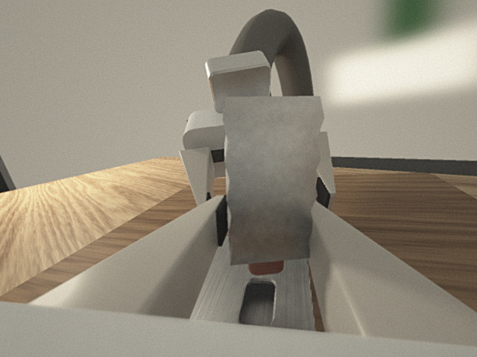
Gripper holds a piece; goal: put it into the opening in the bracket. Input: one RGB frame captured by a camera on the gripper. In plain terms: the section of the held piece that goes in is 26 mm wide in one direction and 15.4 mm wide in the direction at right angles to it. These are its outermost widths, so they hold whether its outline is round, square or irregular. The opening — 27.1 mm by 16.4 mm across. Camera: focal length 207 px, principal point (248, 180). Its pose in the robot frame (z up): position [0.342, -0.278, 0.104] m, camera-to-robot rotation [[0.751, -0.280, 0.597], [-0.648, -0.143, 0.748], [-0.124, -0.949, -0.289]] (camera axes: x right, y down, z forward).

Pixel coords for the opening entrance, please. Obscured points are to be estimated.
(257, 299)
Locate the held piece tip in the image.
(262, 255)
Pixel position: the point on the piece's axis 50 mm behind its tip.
(262, 150)
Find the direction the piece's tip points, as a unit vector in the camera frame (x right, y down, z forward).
[0.02, 0.95, 0.30]
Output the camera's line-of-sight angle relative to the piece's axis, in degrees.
52 deg
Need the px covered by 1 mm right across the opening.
1.9
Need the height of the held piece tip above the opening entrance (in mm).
27 mm
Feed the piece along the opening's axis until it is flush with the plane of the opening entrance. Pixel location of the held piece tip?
(267, 299)
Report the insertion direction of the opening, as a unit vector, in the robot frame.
[0.00, 0.00, -1.00]
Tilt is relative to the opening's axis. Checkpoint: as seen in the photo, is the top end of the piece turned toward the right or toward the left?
right
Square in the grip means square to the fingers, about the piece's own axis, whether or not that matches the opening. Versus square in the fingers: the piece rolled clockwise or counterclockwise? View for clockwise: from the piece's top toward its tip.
Counterclockwise
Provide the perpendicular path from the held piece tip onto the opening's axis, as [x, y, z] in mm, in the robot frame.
[-3.1, 4.0, 0.0]
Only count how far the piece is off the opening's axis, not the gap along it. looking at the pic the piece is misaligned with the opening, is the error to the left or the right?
to the right
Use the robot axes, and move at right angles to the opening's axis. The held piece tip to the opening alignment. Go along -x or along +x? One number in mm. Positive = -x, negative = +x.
3
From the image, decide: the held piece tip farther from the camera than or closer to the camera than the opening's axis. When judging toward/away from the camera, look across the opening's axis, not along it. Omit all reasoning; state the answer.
Closer
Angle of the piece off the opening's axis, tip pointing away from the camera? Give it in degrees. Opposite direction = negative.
1
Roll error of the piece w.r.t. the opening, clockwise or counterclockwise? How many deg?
Counterclockwise, 17 deg
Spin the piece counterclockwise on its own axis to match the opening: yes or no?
No
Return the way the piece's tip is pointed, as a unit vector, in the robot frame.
[-0.07, 0.08, -0.99]
